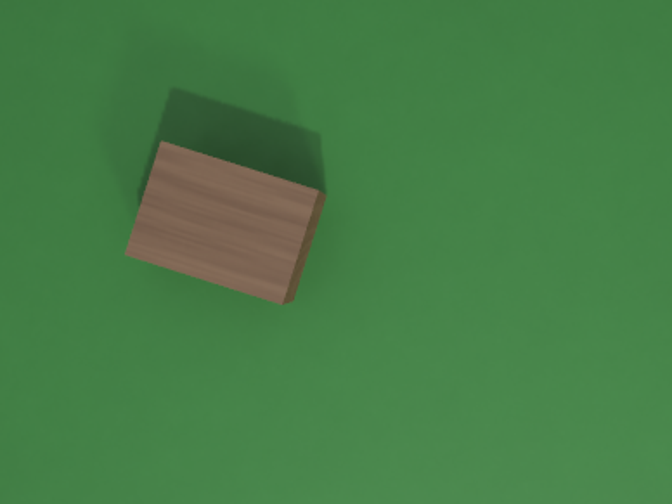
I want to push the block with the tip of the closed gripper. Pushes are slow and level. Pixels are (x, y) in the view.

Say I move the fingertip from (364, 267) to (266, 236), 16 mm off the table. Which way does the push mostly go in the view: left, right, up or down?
left

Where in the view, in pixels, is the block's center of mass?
(229, 224)

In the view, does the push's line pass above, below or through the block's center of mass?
Through it

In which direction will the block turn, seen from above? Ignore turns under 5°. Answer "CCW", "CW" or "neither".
neither
